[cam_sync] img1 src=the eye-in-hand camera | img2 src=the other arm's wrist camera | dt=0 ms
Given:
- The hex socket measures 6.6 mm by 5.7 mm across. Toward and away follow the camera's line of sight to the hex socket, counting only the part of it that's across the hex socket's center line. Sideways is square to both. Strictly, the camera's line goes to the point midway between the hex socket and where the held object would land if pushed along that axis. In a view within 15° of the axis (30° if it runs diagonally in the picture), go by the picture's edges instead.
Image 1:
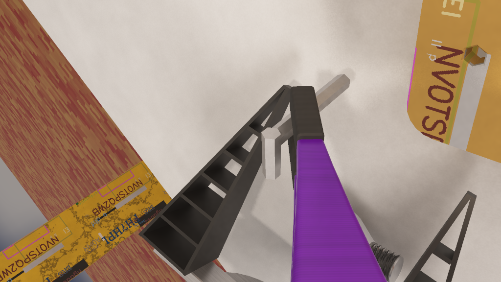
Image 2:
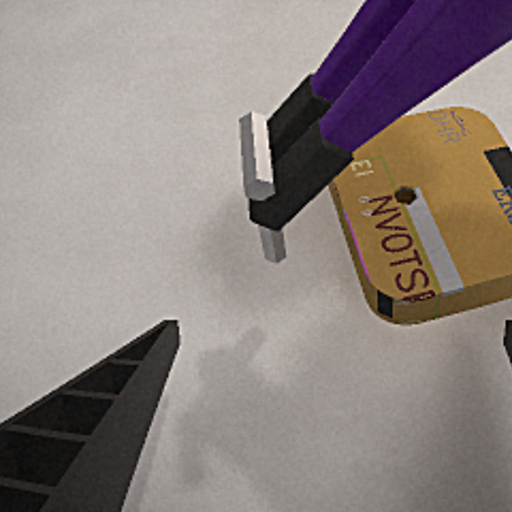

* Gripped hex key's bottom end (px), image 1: (343, 80)
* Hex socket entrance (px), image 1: (474, 56)
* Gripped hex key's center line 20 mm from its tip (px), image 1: (310, 107)
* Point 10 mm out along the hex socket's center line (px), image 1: (460, 70)
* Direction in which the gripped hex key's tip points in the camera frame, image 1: [0.66, -0.52, 0.55]
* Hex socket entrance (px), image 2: (405, 194)
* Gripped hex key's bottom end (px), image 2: (275, 254)
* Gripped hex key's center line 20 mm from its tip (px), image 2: (266, 201)
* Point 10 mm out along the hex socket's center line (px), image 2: (407, 169)
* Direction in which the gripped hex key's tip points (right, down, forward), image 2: [0.02, 0.69, 0.72]
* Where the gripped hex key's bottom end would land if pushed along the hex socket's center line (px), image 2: (279, 272)
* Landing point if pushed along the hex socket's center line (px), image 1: (355, 72)
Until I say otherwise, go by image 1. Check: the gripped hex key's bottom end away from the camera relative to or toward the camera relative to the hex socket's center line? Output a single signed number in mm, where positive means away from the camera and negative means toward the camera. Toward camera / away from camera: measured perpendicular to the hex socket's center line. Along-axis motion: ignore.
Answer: 35.5
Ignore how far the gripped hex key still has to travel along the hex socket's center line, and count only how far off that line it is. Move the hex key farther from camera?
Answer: No
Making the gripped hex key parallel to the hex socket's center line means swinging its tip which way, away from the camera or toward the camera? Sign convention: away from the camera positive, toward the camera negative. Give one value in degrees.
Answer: 2
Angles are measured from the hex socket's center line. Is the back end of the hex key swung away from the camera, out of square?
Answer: Yes
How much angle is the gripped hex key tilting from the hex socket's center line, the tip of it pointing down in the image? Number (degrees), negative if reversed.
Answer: -1
